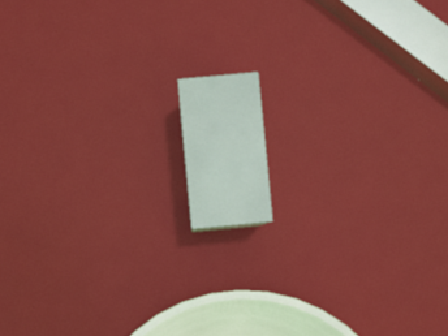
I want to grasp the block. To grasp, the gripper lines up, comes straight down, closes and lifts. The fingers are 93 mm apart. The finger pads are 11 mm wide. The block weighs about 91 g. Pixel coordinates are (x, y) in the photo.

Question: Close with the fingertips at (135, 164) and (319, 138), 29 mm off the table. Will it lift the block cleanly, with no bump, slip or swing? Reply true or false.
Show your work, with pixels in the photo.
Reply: Way in: clear.
The fingers overlap it by 7 mm from their tips.
Width at the pads: 39 mm
Once gripped, the pads press on it head-on.
Weight: about 91 g
Center of mass: (222, 158), 1 mm horizontally from the middle of where it's gripped
The pads can hold that.
Answer: true
